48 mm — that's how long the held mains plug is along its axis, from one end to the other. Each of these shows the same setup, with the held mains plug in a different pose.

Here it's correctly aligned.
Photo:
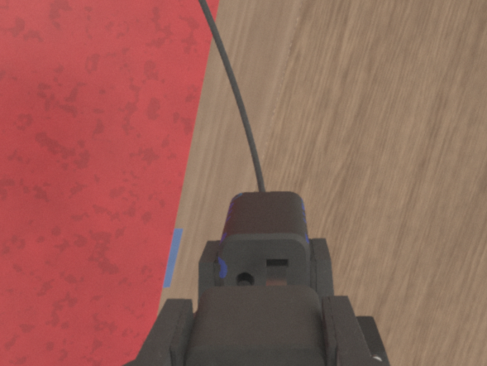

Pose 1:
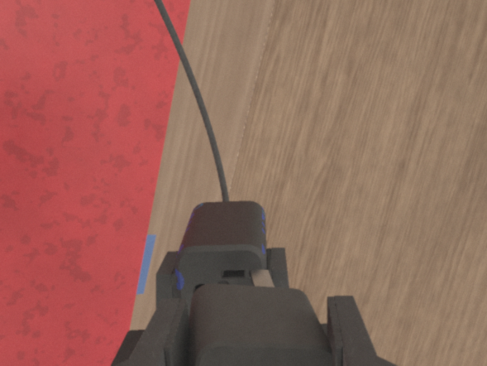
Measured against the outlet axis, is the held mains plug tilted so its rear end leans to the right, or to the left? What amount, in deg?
9° right
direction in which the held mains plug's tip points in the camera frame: [-0.17, -0.28, 0.95]

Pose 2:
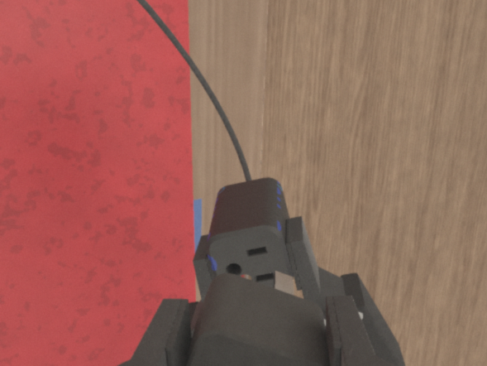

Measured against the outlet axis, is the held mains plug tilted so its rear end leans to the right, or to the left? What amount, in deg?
1° left
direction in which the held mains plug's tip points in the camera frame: [0.03, -0.29, 0.96]

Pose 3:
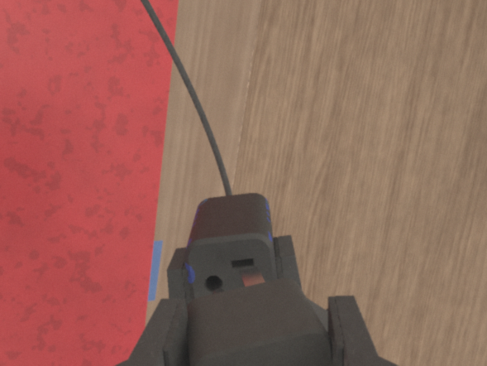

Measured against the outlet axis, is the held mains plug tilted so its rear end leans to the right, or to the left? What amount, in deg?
10° right
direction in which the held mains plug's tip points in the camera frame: [-0.21, -0.24, 0.95]

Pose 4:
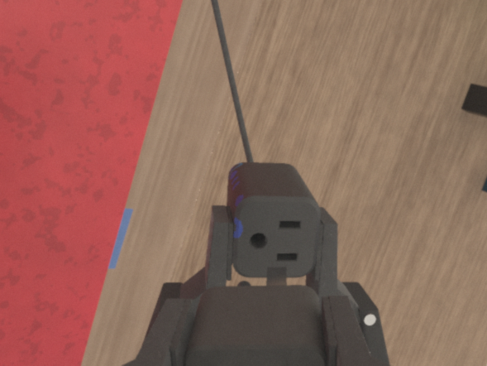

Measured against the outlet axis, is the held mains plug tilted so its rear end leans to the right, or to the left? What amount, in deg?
8° left
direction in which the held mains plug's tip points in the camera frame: [0.03, -0.29, 0.96]

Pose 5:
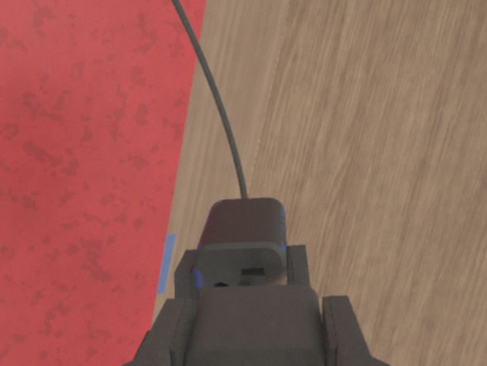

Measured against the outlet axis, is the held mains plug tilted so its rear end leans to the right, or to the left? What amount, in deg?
0°
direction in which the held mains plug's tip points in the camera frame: [0.03, -0.29, 0.96]

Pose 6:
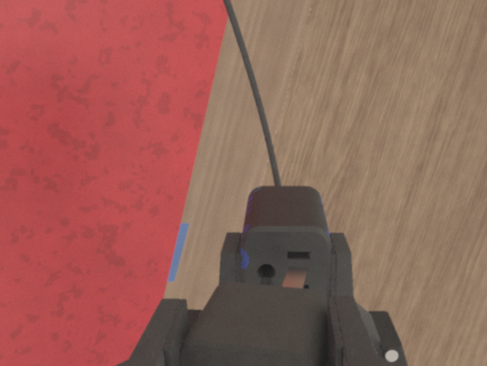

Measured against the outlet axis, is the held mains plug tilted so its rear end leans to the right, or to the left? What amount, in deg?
12° left
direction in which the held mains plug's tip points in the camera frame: [0.23, -0.31, 0.92]

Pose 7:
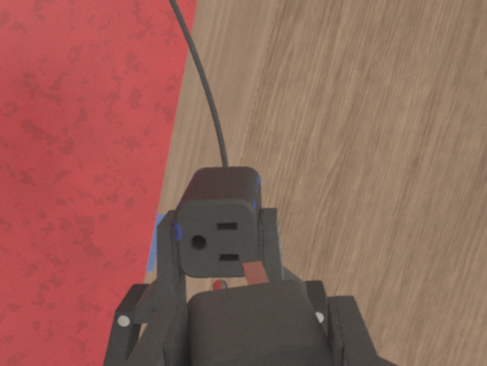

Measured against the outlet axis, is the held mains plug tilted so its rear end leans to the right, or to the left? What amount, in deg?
14° right
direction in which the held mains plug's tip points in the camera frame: [-0.20, -0.34, 0.92]
